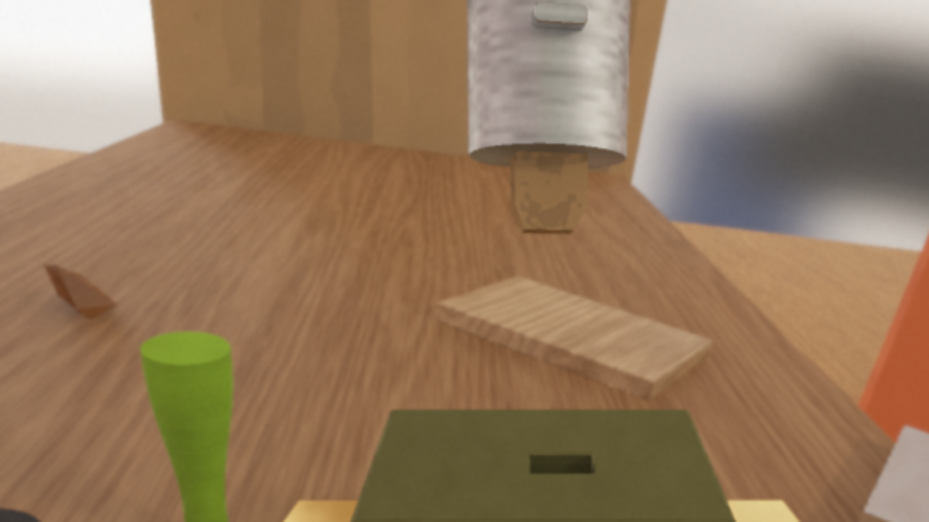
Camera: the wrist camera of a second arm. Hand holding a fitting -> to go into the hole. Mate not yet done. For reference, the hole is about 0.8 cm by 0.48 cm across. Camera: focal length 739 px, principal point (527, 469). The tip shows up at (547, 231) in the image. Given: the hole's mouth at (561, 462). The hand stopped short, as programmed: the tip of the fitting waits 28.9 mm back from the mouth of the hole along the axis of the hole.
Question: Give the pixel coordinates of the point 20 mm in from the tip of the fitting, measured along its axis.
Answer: (549, 19)
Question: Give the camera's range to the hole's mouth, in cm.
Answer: 9.3 cm
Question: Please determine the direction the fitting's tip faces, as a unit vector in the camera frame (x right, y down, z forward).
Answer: [0.00, 0.99, 0.16]
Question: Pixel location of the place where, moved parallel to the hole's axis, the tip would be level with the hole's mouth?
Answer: (544, 475)
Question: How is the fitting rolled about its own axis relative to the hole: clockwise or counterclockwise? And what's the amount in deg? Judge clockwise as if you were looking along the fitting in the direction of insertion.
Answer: Counterclockwise, 8 degrees
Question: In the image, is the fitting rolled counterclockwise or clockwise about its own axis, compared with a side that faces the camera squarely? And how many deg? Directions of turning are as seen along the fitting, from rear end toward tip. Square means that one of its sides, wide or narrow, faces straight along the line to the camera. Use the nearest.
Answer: Counterclockwise, 9 degrees
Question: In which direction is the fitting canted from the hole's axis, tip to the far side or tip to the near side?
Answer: Near side
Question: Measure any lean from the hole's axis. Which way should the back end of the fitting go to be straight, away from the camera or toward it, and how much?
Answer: Toward the camera, 21 degrees.
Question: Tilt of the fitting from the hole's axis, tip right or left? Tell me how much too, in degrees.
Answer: Right, 1 degree
